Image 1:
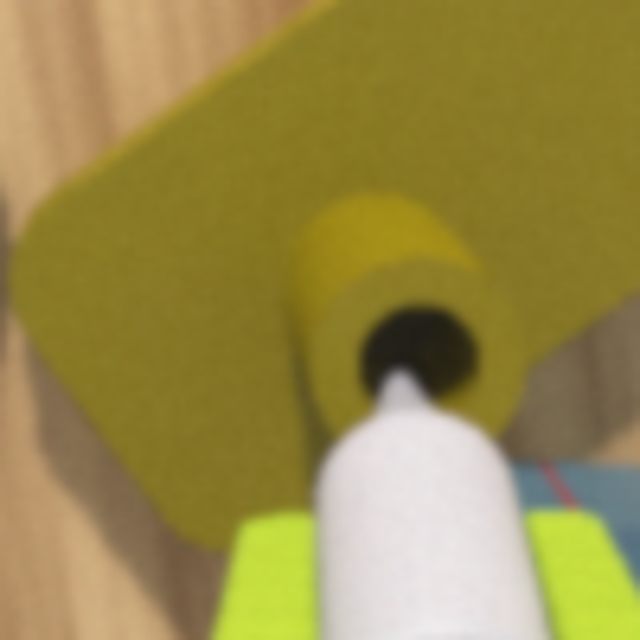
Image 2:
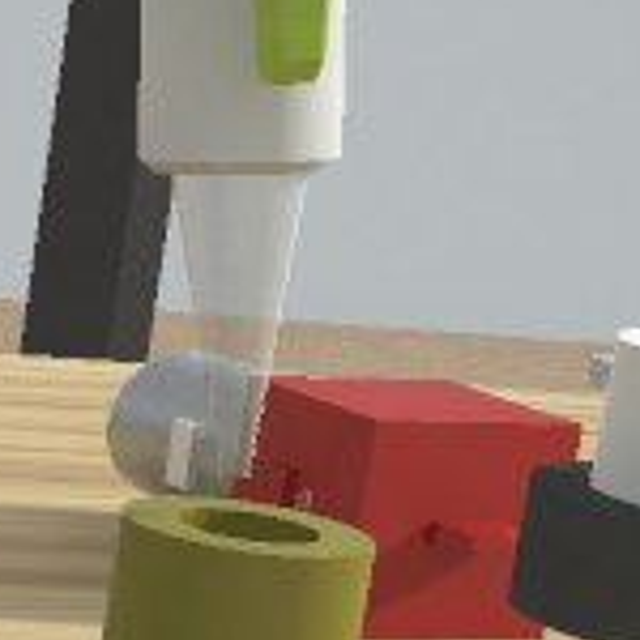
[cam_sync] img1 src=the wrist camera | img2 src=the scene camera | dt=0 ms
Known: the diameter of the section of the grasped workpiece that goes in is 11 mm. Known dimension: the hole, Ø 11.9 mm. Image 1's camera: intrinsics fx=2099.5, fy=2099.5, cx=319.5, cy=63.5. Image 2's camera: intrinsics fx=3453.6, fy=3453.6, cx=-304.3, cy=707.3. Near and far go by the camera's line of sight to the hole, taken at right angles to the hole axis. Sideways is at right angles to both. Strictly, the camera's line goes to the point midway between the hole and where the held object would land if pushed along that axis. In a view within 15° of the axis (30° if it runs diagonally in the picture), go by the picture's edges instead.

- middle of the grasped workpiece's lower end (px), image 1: (399, 385)
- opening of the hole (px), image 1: (419, 364)
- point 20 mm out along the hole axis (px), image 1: (451, 421)
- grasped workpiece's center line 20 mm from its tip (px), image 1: (411, 474)
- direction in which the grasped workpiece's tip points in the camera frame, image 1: [-0.01, -0.23, 0.97]
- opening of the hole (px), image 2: (248, 525)
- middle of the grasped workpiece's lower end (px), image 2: (235, 476)
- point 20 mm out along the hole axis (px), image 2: (287, 283)
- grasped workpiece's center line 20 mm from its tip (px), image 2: (238, 231)
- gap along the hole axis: 3.5 mm
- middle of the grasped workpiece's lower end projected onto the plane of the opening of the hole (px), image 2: (228, 518)
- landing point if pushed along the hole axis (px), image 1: (394, 375)

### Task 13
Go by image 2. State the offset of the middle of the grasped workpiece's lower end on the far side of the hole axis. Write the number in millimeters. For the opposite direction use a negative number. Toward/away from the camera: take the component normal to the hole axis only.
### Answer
1.9

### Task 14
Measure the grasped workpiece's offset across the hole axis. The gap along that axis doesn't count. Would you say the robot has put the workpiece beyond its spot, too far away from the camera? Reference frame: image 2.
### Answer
Yes

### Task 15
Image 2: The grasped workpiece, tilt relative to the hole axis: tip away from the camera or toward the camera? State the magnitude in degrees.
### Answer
2° toward

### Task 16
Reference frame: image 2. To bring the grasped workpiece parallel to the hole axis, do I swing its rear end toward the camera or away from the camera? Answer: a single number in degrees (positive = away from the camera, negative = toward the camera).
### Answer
-2
